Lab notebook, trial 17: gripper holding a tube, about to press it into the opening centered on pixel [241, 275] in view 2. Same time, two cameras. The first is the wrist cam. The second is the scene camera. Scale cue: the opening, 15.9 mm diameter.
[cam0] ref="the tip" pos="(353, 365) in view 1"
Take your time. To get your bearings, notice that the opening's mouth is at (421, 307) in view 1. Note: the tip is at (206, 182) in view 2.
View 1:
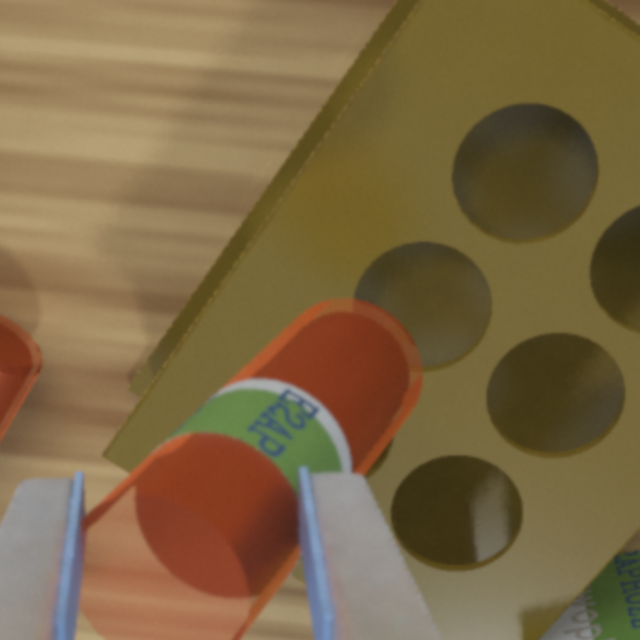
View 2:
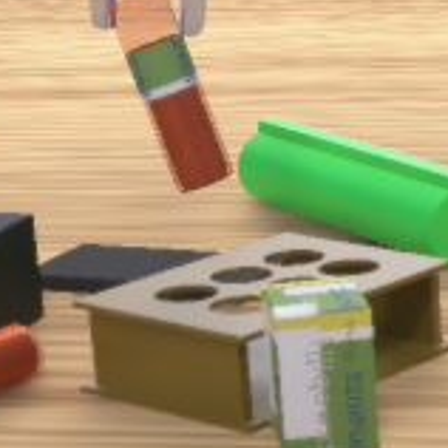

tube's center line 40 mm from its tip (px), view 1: (200, 536)
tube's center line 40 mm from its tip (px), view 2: (147, 29)
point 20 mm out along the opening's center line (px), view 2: (235, 197)
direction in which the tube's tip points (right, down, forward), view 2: [0.34, 0.91, 0.26]
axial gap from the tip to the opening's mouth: 23.5 mm
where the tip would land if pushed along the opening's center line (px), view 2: (214, 273)
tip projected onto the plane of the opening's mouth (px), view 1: (357, 290)
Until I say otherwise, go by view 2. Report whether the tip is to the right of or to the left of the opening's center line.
left
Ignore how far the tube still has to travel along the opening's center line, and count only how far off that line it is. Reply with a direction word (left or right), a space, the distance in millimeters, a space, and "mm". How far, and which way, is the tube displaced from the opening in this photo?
left 6.8 mm
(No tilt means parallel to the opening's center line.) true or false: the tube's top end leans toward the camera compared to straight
false
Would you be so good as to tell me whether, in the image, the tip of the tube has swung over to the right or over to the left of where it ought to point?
It has swung 16° over to the right.
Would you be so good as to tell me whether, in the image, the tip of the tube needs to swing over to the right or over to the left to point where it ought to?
It needs to swing 16° over to the left.
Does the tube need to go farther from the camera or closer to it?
Closer to the camera, by 3.6 mm.
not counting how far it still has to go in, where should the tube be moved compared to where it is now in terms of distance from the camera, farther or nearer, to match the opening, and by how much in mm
nearer, 3.6 mm
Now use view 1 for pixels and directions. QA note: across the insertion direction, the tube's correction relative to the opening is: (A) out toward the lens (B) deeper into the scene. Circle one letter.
B
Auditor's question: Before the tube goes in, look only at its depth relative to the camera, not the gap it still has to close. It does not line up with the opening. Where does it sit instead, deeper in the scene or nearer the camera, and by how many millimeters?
Nearer the camera, 2.3 mm
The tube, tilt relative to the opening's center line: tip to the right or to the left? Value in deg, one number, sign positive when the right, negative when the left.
+17
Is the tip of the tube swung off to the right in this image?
Yes.
